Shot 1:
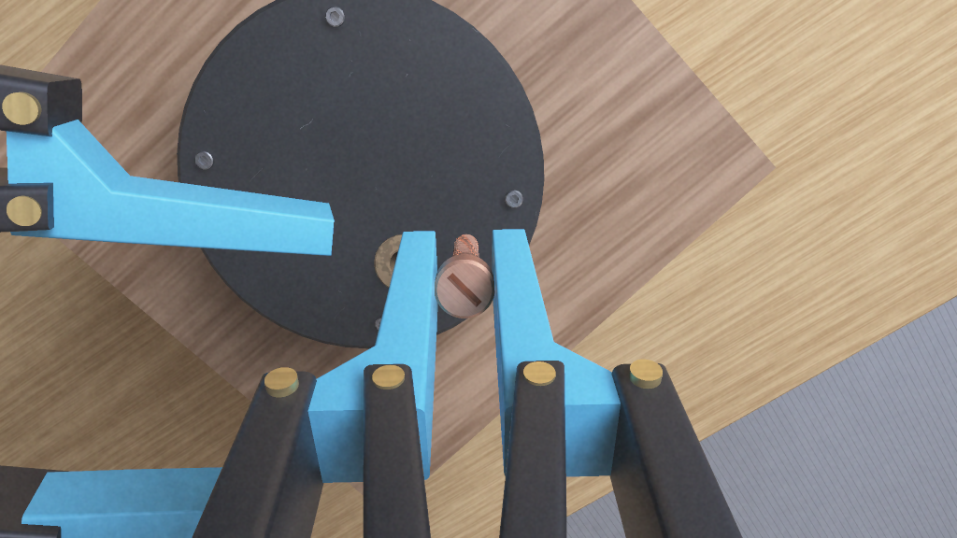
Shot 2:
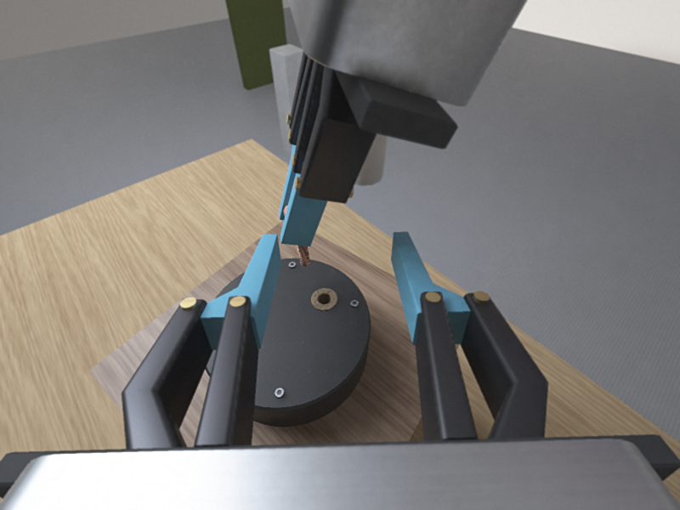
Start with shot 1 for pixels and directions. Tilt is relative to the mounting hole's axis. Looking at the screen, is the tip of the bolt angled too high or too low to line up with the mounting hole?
Too low
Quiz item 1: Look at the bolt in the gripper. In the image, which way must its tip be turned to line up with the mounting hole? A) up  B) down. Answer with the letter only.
A
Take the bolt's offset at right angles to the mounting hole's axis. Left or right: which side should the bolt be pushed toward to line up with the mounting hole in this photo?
left
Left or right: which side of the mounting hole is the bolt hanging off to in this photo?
right
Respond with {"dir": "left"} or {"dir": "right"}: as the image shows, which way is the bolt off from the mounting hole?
{"dir": "right"}
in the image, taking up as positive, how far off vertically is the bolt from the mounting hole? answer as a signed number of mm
+8.7 mm
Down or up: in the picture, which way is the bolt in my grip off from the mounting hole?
up
